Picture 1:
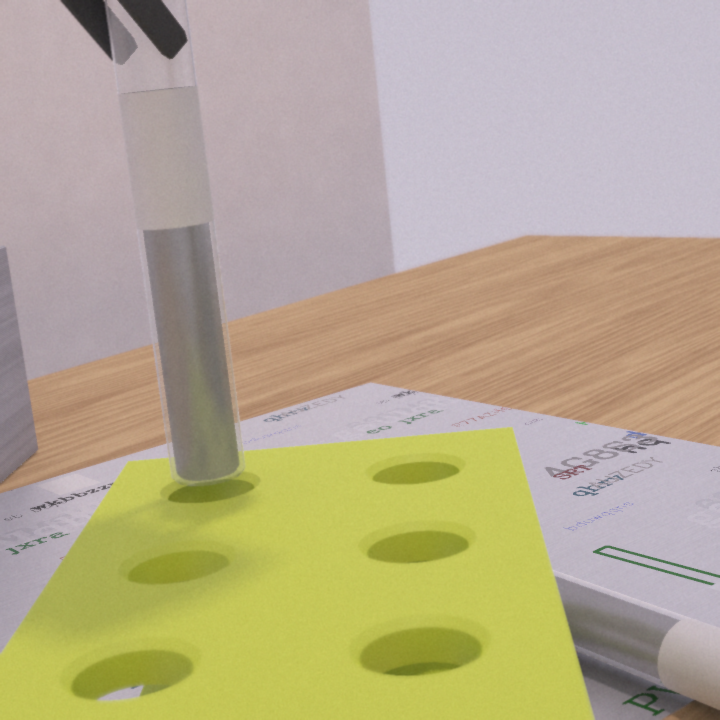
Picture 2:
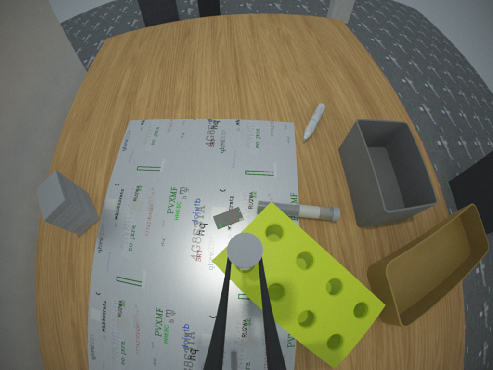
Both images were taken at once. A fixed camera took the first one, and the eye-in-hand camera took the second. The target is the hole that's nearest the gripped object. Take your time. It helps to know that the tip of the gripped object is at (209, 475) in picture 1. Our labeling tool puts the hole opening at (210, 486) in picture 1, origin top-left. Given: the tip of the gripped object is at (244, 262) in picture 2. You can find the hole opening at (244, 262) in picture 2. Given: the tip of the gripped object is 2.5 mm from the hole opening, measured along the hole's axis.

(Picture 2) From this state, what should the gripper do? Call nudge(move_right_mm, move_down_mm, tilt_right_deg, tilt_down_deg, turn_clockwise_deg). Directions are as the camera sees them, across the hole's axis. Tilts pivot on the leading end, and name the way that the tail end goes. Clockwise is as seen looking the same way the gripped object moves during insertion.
nudge(0.0, 0.0, 0, 0, 0)
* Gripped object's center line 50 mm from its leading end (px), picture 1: (178, 248)
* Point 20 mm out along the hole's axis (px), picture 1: (198, 397)
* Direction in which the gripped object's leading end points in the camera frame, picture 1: [0.10, 0.97, 0.22]
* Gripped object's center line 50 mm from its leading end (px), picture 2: (244, 258)
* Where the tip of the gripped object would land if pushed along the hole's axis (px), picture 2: (244, 262)
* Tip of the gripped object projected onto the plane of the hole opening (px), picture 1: (210, 486)
